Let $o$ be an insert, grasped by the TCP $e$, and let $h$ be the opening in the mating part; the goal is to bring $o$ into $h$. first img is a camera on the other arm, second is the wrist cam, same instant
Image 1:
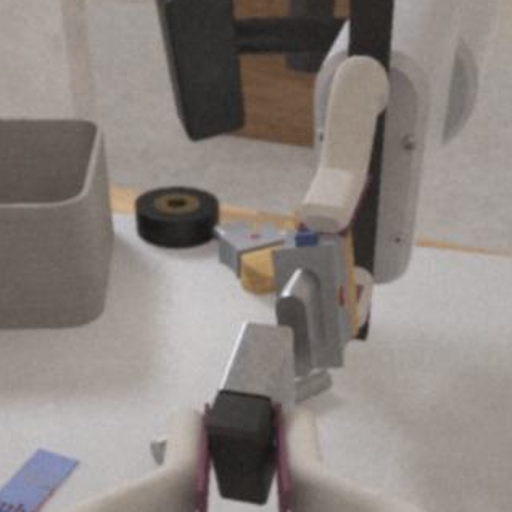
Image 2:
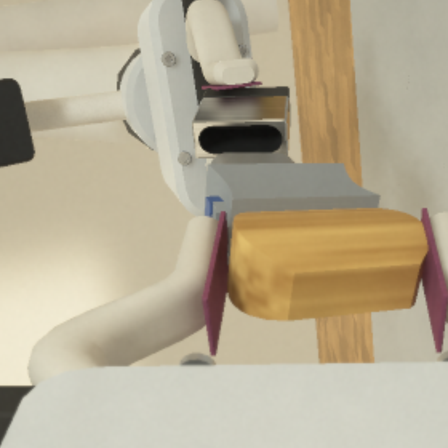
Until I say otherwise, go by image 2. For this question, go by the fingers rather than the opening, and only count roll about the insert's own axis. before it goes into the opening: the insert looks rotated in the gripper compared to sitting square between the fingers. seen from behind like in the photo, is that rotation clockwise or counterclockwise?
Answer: clockwise
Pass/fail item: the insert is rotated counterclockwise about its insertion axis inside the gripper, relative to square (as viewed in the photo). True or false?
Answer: False
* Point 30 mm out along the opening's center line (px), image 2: (228, 189)
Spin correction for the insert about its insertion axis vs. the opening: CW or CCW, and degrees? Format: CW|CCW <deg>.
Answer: CCW 10.0
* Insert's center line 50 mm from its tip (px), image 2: (330, 261)
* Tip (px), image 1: (294, 337)
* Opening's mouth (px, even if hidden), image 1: (271, 364)
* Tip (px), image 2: (250, 166)
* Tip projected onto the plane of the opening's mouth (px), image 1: (281, 376)
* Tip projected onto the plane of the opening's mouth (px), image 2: (254, 147)
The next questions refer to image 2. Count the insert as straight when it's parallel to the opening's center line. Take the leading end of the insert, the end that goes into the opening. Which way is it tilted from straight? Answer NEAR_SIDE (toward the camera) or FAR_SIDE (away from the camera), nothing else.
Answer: FAR_SIDE
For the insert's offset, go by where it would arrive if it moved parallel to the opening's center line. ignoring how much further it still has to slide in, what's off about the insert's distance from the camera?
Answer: it's too far
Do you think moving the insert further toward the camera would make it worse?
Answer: No
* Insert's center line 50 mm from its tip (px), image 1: (328, 272)
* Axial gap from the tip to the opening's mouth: 12 mm
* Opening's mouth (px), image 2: (240, 139)
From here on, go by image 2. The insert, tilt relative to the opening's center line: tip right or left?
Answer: Left
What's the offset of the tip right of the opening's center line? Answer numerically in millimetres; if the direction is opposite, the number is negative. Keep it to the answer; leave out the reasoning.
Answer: +4
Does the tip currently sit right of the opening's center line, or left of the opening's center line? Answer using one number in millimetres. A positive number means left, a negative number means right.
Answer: -4
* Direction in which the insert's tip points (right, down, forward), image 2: [-0.38, -0.46, 0.80]
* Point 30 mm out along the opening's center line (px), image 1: (300, 275)
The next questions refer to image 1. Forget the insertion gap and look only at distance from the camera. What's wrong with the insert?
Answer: Too far from the camera.
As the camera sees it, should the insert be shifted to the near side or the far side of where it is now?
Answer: the near side
